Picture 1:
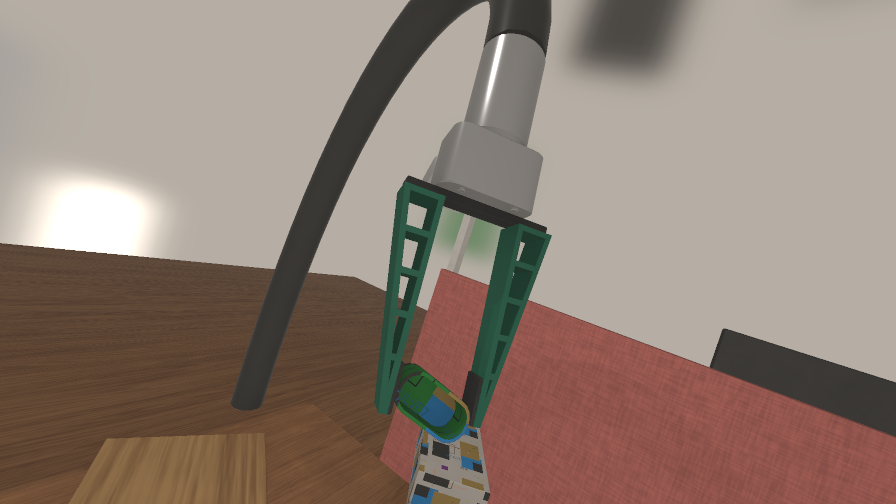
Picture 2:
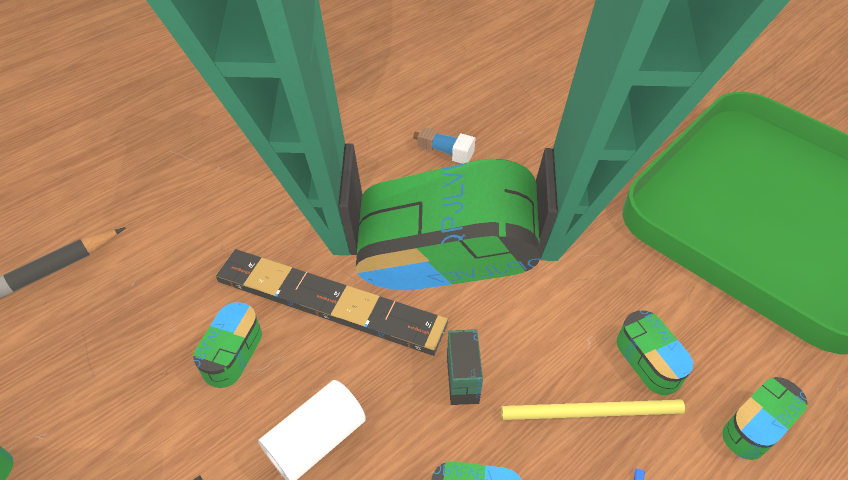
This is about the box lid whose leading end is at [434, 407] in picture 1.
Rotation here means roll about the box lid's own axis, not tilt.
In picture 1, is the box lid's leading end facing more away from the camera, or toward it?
Toward
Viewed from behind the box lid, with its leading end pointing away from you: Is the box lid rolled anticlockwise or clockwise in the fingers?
Anticlockwise
